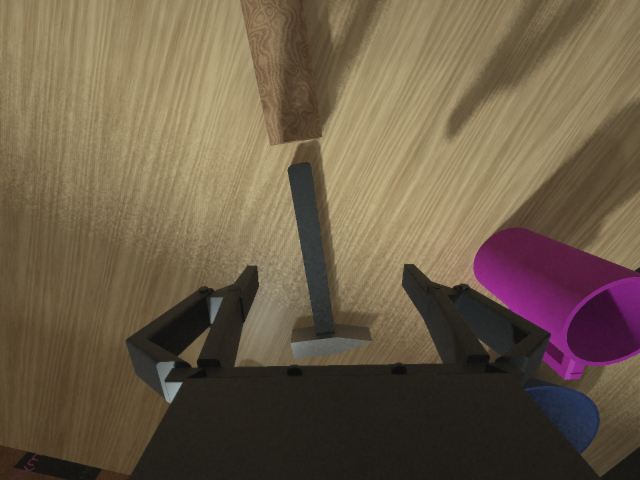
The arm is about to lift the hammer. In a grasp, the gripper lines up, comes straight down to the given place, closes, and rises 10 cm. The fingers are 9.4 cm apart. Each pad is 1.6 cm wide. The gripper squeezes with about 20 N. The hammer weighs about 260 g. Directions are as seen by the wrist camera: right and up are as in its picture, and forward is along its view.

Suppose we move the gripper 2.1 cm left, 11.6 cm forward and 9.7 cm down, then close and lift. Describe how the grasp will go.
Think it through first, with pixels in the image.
Open fingertips: [264, 350] and [349, 348]
Their height above the table: 0.7 cm
Way in: clear.
The fingers overlap it by 1.4 cm from their tips.
They only catch its edge, so the first finger pushes it aside.
Answer: A finger catches its edge, and pushes it aside.
